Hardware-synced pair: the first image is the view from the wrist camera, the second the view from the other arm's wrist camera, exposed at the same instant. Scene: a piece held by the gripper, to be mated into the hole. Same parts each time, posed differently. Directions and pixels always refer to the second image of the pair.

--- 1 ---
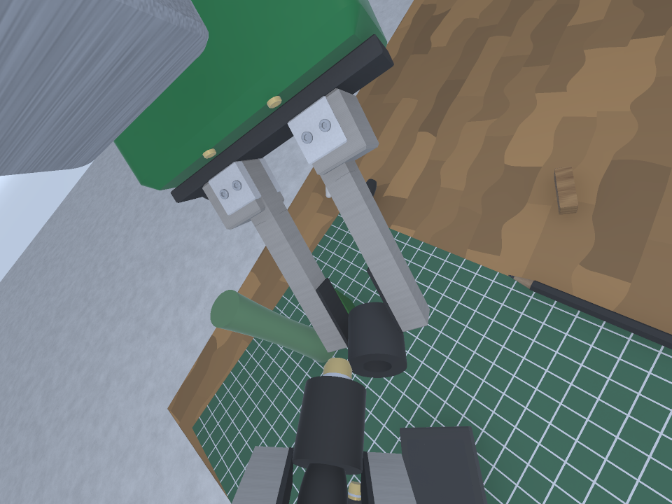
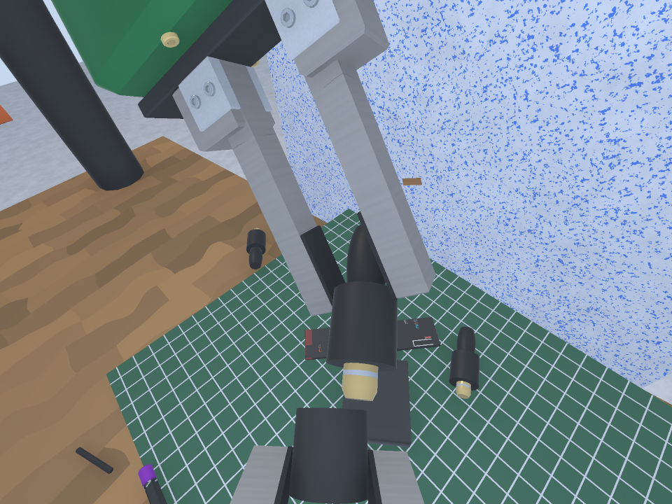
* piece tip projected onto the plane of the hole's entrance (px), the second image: [358, 408]
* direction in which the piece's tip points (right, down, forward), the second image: [-0.10, 0.89, -0.45]
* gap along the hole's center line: 2 mm

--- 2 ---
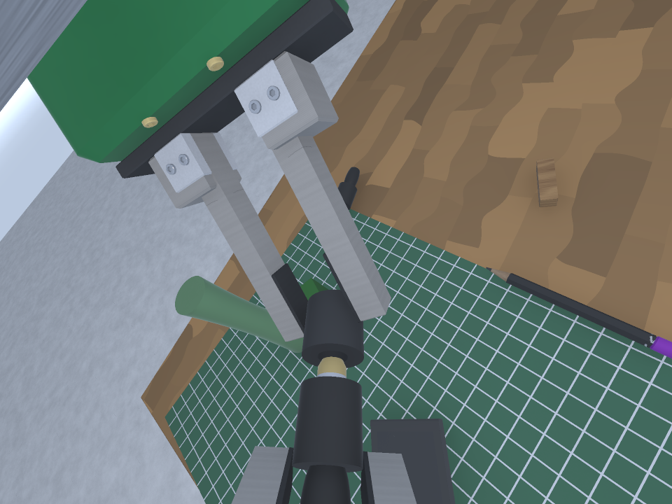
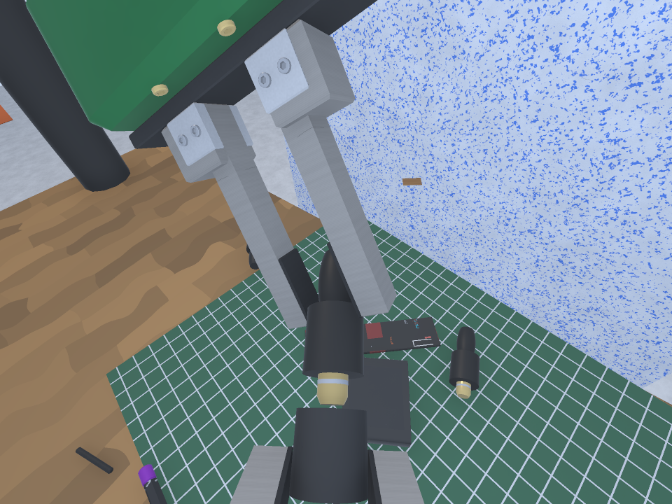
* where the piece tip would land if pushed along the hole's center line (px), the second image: [331, 409]
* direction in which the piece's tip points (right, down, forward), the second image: [-0.04, 0.87, -0.49]
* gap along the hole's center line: 2 mm

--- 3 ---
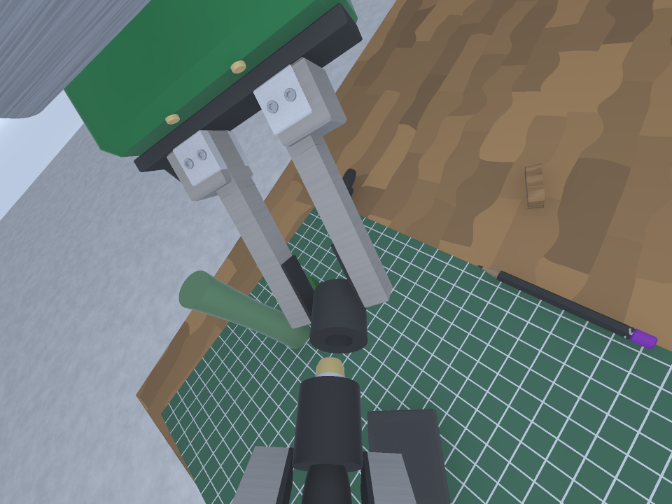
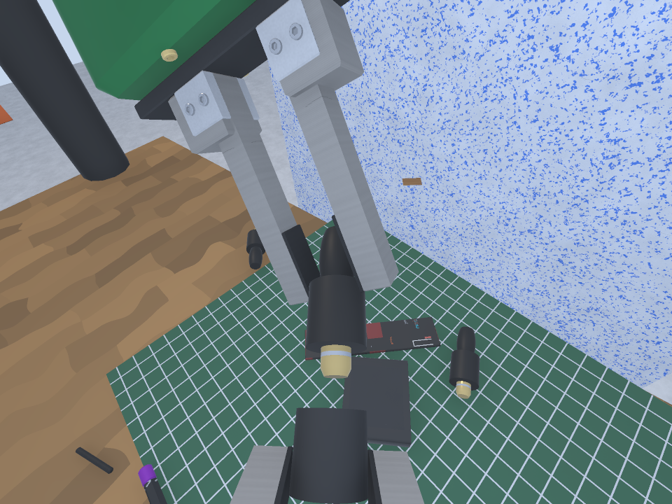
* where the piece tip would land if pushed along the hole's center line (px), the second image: [334, 409]
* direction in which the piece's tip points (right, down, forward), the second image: [-0.02, 0.87, -0.49]
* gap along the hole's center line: 10 mm

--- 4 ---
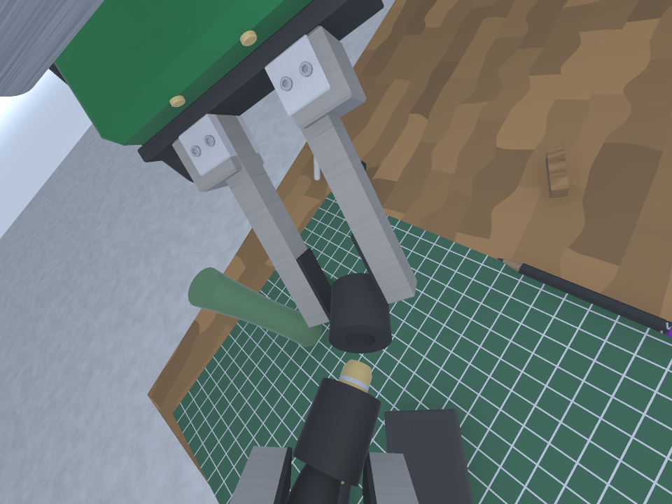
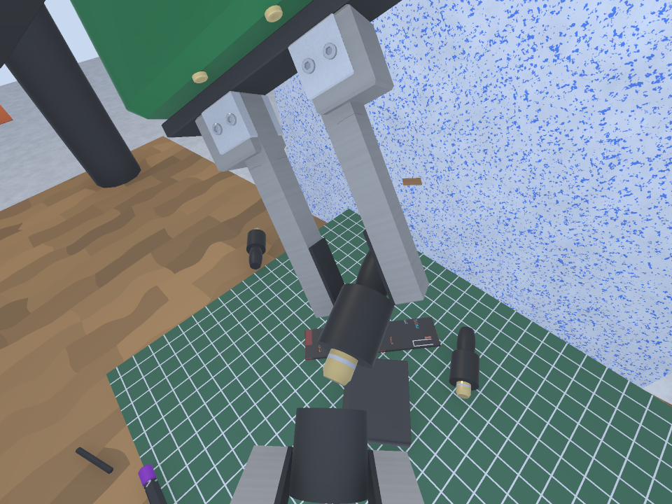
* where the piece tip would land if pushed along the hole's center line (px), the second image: [332, 410]
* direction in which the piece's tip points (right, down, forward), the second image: [-0.40, 0.82, -0.40]
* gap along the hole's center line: 10 mm

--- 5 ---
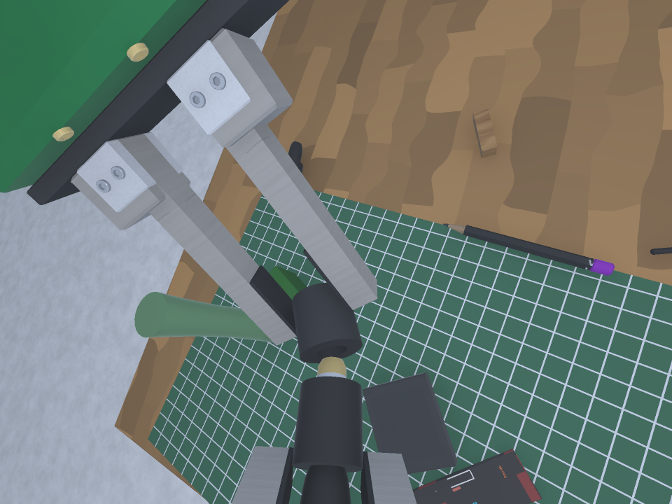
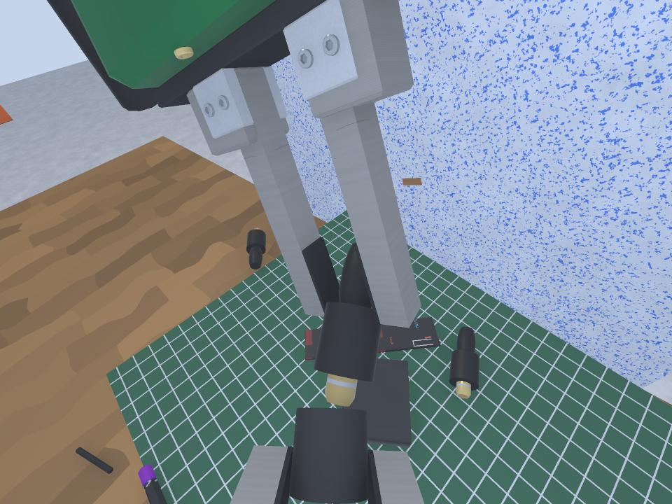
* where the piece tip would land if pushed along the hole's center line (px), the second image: [338, 410]
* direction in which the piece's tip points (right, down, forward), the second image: [-0.19, 0.94, -0.29]
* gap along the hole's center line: 2 mm
